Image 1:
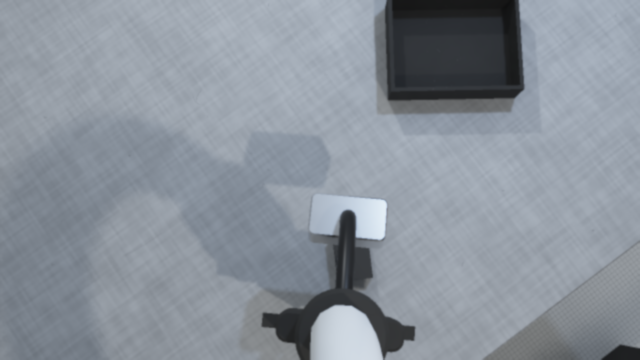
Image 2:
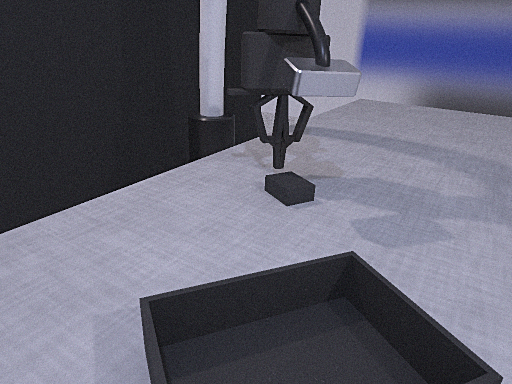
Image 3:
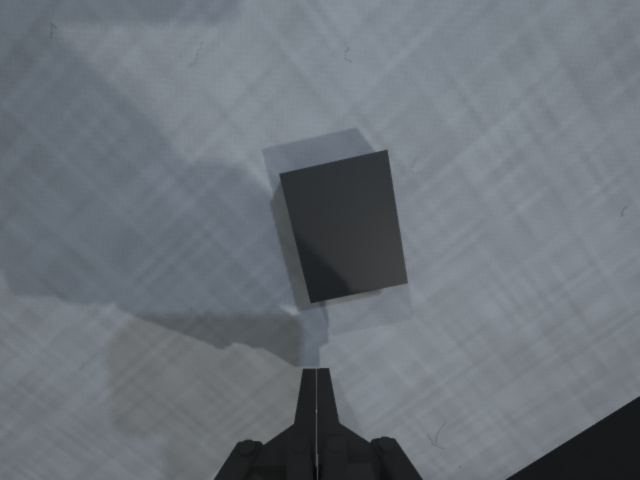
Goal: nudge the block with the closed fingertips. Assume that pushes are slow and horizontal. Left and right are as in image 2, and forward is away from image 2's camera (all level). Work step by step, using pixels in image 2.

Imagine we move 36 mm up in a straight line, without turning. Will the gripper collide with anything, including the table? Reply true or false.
Path of the gripper's tip: [278, 167] to [280, 139]
Height above the table: 9 mm to 46 mm
Nothing is in the way.
Answer: false
